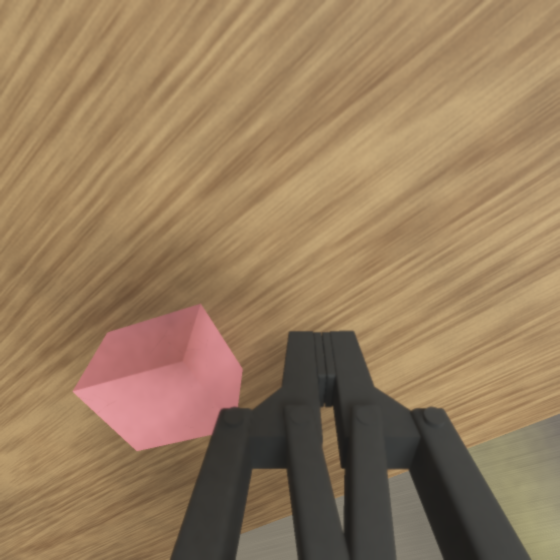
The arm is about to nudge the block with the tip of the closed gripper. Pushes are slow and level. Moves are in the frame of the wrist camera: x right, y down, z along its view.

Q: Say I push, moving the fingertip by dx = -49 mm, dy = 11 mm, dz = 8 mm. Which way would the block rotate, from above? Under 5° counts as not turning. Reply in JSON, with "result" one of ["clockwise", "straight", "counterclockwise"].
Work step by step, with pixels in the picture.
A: The push goes from [320, 347] to [171, 375].
In the picture, it goes mostly left.
The center of mass is at [168, 378]. Projected to the push's height, it's at [164, 389].
The push's line passes above the center of mass.
Pushing left, above the center of mass, turns it counterclockwise.
Answer: {"result": "counterclockwise"}

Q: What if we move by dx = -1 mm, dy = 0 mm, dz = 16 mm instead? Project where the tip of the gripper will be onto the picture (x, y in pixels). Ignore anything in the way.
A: [312, 338]

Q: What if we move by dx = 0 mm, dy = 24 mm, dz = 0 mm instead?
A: [320, 424]

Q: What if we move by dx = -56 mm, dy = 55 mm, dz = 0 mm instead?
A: [142, 522]

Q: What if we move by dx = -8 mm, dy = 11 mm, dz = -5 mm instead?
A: [295, 387]
